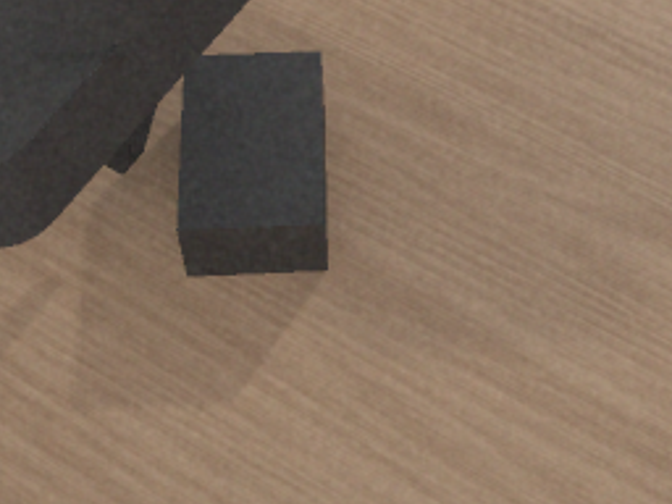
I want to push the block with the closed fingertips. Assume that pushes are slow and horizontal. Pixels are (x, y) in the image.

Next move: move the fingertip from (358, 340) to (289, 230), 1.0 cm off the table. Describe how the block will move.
It slides along with almost no turn.
